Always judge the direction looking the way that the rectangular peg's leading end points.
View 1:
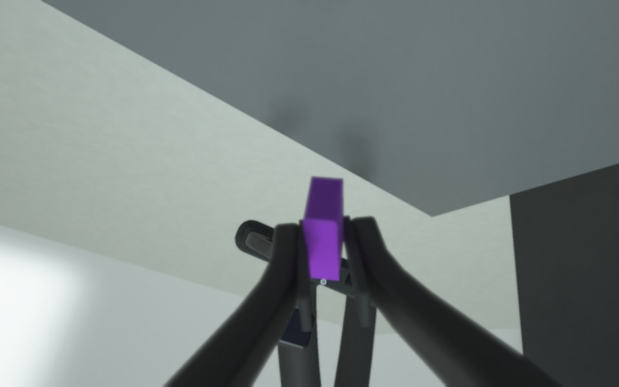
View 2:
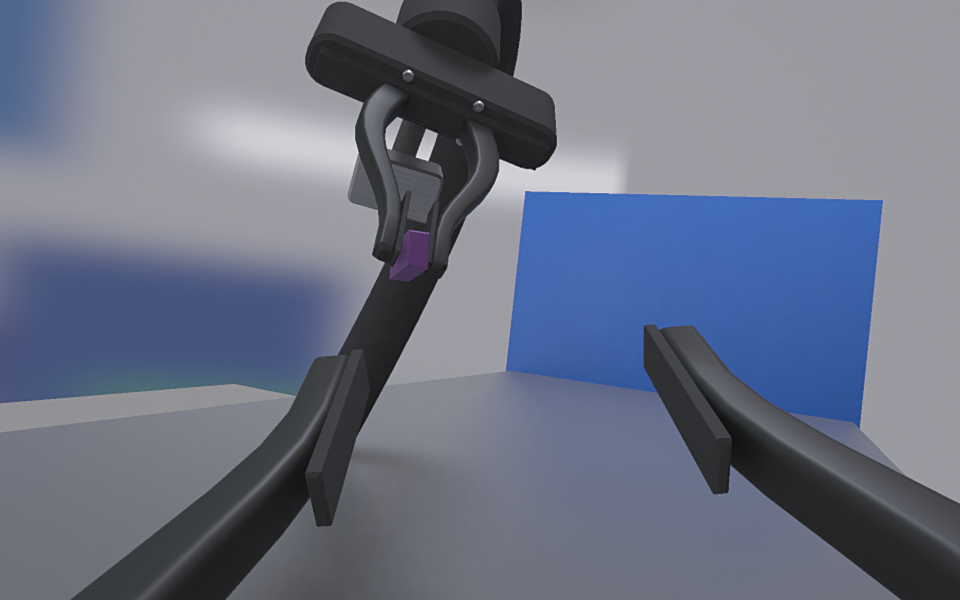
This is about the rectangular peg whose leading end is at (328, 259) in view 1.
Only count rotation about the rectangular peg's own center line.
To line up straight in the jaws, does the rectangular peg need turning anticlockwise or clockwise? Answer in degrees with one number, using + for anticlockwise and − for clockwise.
12

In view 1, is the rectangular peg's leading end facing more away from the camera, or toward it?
Away
